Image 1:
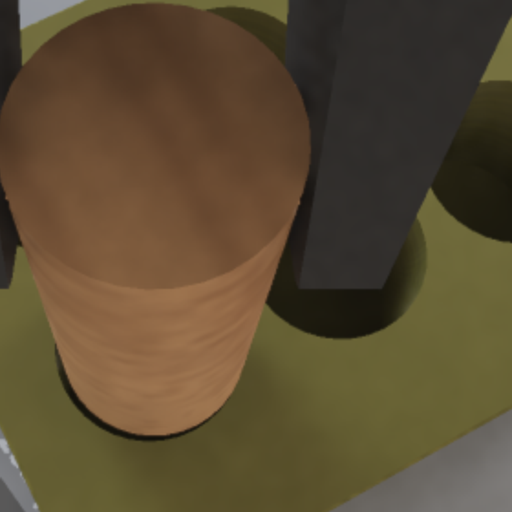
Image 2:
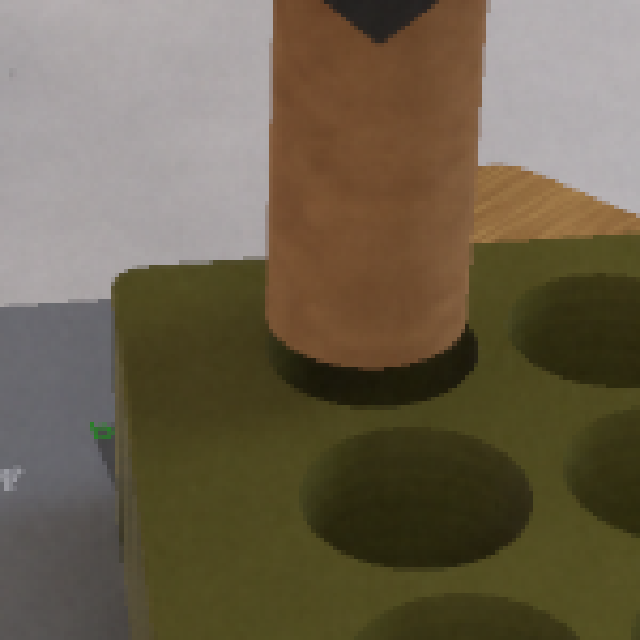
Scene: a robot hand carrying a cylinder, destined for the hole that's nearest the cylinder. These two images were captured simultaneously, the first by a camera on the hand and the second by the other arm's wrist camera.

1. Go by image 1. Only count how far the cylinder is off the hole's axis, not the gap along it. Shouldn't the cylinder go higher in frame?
Yes
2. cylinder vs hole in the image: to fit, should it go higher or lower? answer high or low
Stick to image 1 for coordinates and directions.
high
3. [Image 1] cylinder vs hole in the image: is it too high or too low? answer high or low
low
